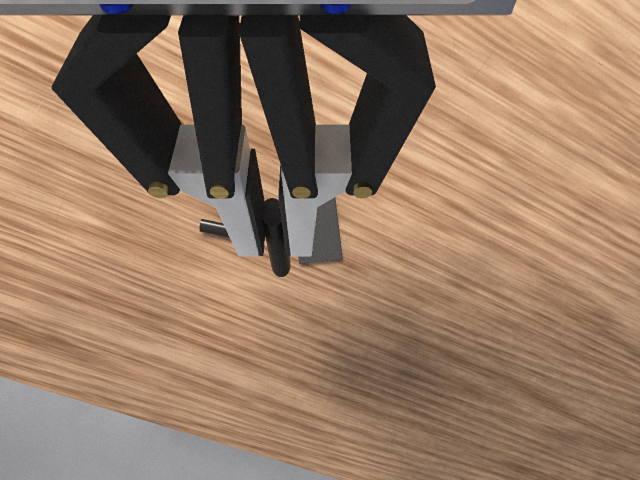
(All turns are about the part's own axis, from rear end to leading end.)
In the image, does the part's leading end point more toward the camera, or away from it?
away
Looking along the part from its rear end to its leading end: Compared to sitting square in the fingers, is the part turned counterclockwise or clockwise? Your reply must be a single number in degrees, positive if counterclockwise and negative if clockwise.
8
